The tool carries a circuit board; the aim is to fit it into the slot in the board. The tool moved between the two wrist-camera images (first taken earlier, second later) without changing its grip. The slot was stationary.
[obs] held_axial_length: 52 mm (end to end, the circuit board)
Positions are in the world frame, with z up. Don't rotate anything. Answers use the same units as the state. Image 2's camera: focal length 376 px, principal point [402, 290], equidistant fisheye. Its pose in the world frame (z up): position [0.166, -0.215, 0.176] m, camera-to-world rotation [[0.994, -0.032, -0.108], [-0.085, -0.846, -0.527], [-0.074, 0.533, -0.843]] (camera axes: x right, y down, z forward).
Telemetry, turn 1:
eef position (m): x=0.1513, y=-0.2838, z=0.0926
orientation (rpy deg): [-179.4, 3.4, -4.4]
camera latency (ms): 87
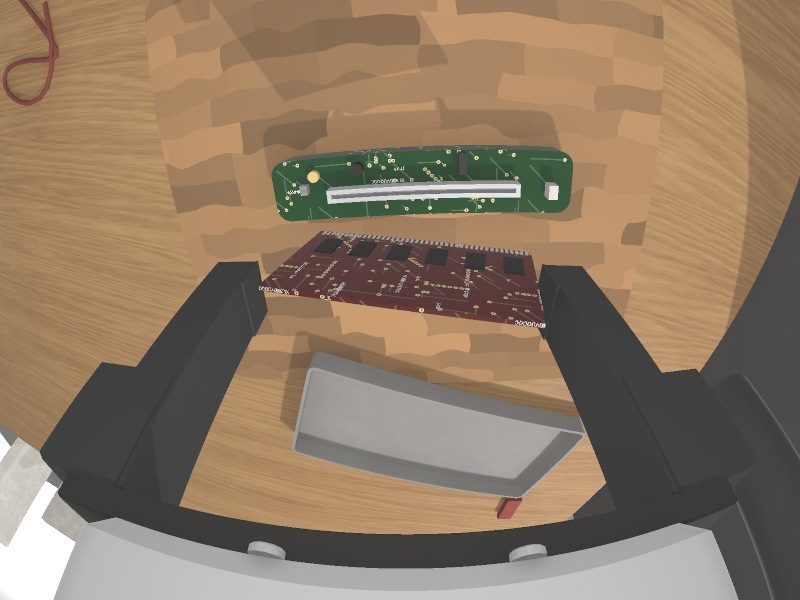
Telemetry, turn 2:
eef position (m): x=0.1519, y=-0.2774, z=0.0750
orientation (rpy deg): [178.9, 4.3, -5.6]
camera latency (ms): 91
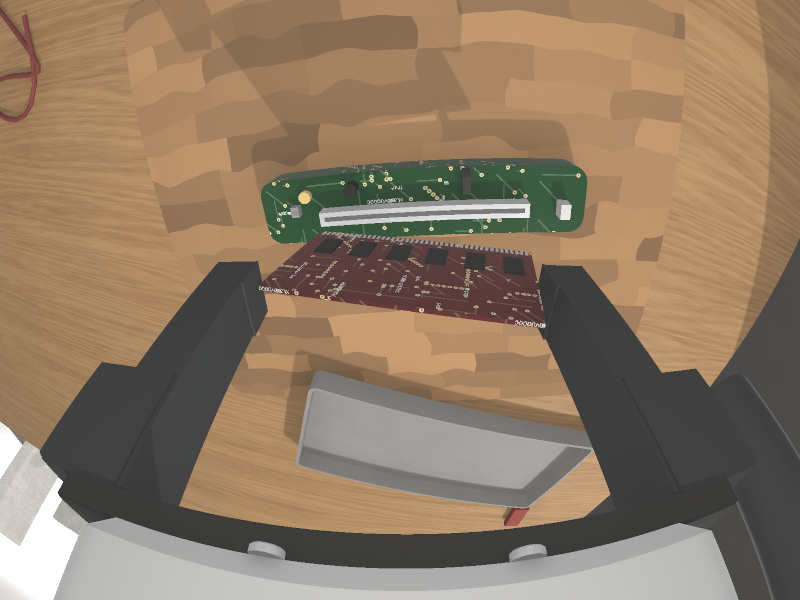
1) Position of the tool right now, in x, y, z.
x=0.1519, y=-0.2774, z=0.0750
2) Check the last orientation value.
[178.9, 4.3, -5.6]
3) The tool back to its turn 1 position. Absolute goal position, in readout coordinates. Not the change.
x=0.1513, y=-0.2838, z=0.0926
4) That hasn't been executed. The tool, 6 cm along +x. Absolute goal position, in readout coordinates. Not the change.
x=0.2119, y=-0.2774, z=0.0750
